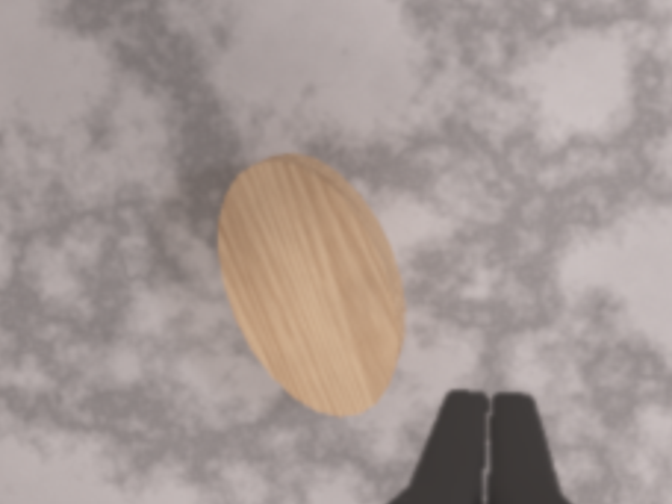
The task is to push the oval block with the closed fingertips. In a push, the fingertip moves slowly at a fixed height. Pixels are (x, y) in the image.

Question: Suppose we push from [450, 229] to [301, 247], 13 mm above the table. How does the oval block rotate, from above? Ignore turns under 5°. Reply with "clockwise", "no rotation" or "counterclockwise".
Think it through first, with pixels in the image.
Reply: In the image, it goes mostly left.
The center of mass is at [316, 282].
The push's line passes above the center of mass.
Pushing left, above the center of mass, turns it counterclockwise.
Answer: counterclockwise
